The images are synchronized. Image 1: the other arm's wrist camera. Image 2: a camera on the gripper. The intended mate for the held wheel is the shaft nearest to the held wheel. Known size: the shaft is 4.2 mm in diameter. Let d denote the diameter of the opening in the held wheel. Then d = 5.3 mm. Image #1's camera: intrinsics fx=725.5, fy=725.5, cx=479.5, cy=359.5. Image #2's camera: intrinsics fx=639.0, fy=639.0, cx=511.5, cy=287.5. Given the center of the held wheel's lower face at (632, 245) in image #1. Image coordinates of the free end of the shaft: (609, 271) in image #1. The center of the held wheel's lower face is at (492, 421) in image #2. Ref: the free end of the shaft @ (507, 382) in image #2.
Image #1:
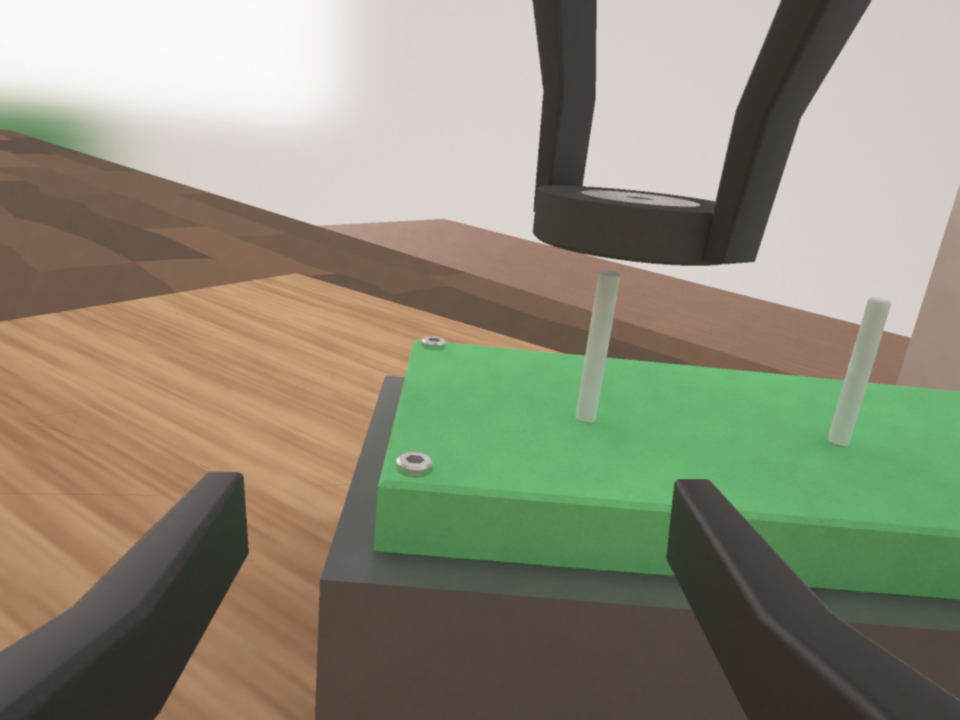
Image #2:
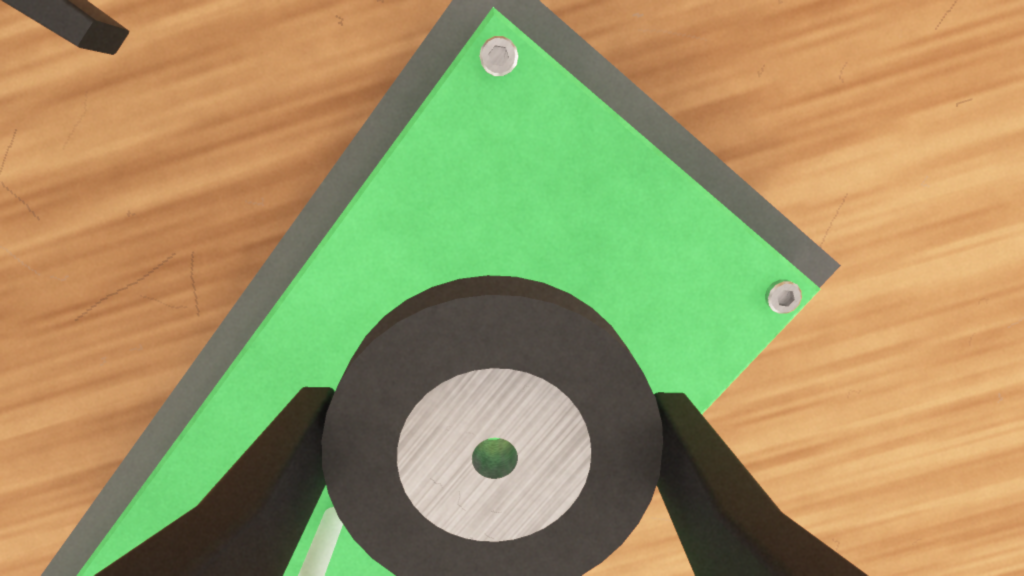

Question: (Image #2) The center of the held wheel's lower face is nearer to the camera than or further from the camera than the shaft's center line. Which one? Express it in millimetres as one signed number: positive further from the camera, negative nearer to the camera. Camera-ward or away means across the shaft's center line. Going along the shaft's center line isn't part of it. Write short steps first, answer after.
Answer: Image #2: leading end at (492, 421), shaft at (507, 382)
Image #1: leading end at (632, 245), shaft at (609, 271)
Let g be the gap along the axis, d the offset away from image #2's camera, and s the offset to the right in image #2
s ≈ -2.1 mm
In image #2 it looks 4.8 mm out along the axis: 0.41 g + 0.91 d + 0.03 s = 4.8
In image #1 it looks 5.6 mm out along the axis: 0.98 g + 0.15 d + 0.12 s = 5.6
Solving: g = 5.5 mm, d = 2.9 mm
Final answer: +2.9
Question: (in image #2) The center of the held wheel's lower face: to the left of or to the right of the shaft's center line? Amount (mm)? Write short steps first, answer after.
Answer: Leading end at (492, 421), shaft at (507, 382)
Gap along the axis ≈ 5.5 mm
Pushed straight on, it lands at (492, 402)
Its miss has a component of 15.2 px to the left
Scale that way ≈ 7.34 px/mm
Offset = 15.2 / 7.34 = 2.1 mm
Final answer: 2.1 mm left
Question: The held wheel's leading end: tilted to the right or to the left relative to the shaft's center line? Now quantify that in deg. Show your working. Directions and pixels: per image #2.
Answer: Leading end at (492, 421)
10 mm back along its center line: (495, 462)
If it were straight, that would be at (492, 462)
The difference has a component of 2.3 px to the right
At about 8.81 px/mm, that's 2.3 / 8.81 = 0.3 mm
Its rear end leans asin(0.3 / 10) = 2° that way, so its leading end points to the left
Final answer: 2° left
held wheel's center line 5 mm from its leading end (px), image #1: (636, 219)
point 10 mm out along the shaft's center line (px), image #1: (618, 220)
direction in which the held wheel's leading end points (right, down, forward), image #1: [-0.09, 0.95, 0.31]
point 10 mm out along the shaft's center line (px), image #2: (509, 416)
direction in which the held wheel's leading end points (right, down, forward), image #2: [-0.05, -0.27, 0.96]
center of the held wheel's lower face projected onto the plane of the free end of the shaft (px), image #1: (627, 273)
